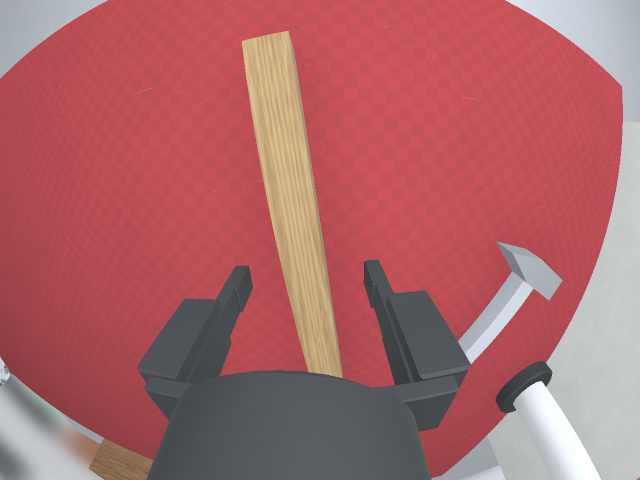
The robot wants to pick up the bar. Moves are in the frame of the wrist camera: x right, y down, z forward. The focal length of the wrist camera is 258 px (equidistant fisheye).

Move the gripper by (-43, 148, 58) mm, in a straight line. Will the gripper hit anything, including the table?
Yes

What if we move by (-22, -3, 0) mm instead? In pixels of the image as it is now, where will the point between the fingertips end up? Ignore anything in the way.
(267, 269)

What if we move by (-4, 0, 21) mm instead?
(301, 270)

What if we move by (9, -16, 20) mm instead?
(322, 245)
